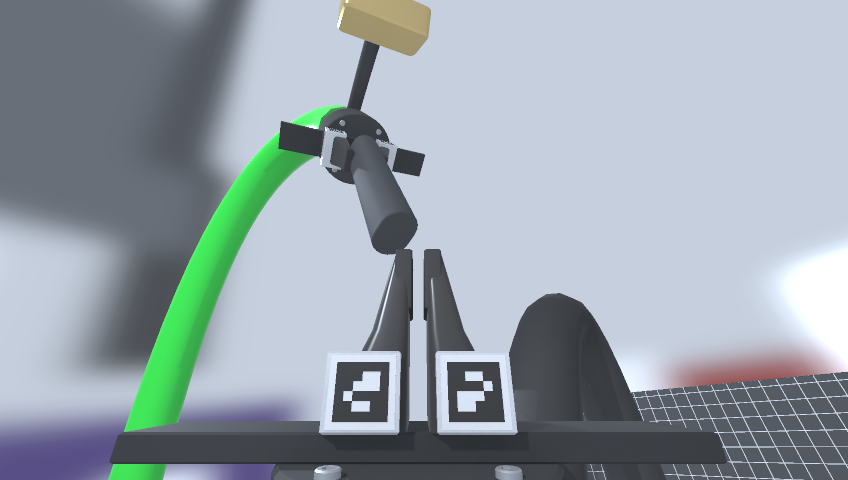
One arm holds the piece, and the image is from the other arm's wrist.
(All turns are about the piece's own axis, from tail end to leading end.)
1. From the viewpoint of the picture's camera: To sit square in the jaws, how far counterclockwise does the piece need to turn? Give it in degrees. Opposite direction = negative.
15
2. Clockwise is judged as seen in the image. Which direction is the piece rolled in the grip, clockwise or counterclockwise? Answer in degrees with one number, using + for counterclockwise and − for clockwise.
-15
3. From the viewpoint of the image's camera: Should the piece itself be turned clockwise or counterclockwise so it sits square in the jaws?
counterclockwise
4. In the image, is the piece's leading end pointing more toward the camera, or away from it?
toward
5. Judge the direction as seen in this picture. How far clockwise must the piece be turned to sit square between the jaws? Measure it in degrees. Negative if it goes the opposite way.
-15
